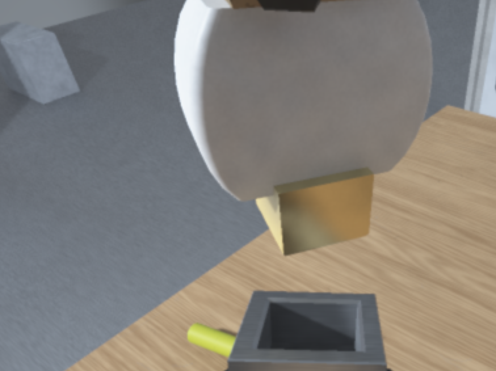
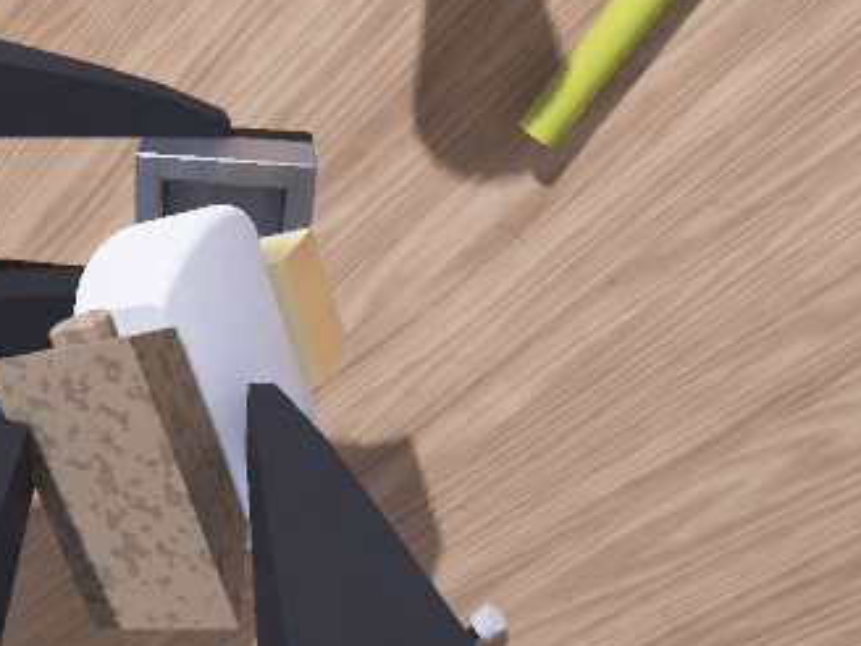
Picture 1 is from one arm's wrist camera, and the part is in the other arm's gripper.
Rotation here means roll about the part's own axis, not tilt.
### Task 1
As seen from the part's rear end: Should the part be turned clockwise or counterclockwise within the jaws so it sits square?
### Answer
clockwise

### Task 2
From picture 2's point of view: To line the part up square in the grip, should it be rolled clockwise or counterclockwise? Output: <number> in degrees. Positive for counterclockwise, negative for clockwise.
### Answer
-23.3

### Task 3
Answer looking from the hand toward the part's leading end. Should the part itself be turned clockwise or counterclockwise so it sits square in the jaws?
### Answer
clockwise
